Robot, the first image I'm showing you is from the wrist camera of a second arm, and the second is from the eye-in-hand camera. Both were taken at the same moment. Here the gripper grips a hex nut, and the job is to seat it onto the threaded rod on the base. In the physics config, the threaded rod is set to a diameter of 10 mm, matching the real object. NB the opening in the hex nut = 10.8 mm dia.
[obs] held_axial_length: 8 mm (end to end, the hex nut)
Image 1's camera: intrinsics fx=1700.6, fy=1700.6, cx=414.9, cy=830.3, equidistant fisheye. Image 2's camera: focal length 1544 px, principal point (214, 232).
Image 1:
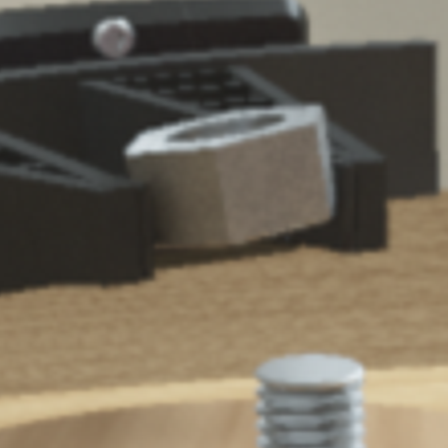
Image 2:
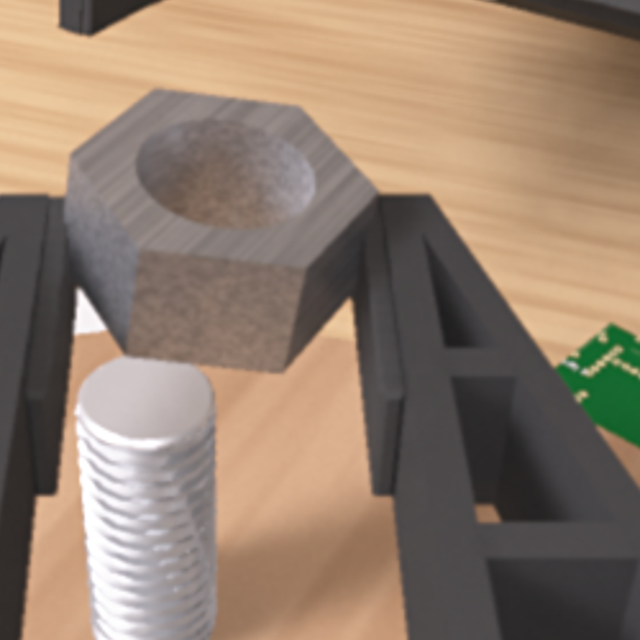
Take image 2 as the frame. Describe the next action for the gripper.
Tilt the hex nut's upper end 7.5° left and 2.8° to the far side, pivoting on its bottom. Shift the hex nut 4 mm left and 4 mm to the far side. Then push it straight on.
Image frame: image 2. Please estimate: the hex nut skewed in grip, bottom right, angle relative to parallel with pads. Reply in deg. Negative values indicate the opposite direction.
-7.6
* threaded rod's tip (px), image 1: (309, 368)
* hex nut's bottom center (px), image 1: (242, 221)
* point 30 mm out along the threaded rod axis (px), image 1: (303, 30)
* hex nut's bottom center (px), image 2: (207, 280)
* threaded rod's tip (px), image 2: (146, 395)
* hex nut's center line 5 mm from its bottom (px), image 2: (217, 218)
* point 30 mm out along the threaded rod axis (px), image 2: (132, 10)
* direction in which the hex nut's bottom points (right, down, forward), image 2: [-0.13, 0.77, 0.62]
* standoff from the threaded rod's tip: 13 mm
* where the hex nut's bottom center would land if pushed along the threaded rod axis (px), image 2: (207, 434)
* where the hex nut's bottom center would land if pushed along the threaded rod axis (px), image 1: (246, 365)
